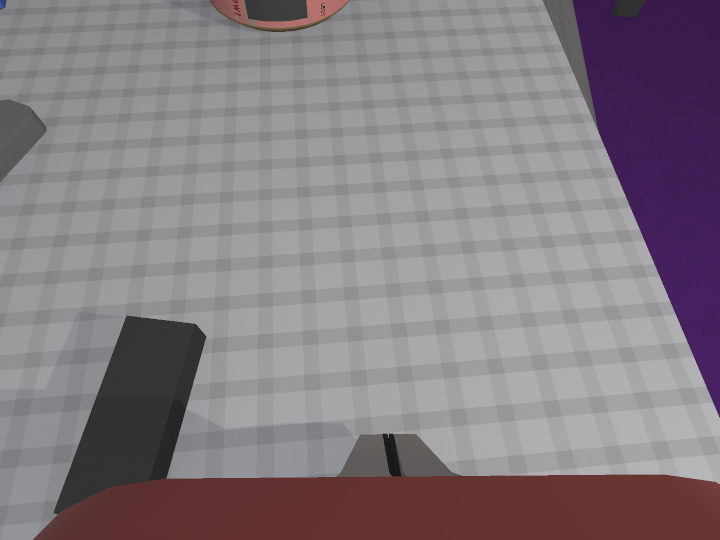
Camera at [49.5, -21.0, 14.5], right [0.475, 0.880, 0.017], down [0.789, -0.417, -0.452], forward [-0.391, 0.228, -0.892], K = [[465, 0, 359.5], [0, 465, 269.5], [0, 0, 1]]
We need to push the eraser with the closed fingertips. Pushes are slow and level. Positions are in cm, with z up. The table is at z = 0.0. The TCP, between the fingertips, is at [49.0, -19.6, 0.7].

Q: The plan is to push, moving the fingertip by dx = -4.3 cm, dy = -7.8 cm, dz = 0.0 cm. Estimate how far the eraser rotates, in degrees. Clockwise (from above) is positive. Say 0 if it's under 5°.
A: 56

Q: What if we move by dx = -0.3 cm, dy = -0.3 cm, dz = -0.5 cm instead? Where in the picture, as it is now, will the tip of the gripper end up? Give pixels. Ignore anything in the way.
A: [372, 456]

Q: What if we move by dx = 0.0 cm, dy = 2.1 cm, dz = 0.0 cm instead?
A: [450, 424]
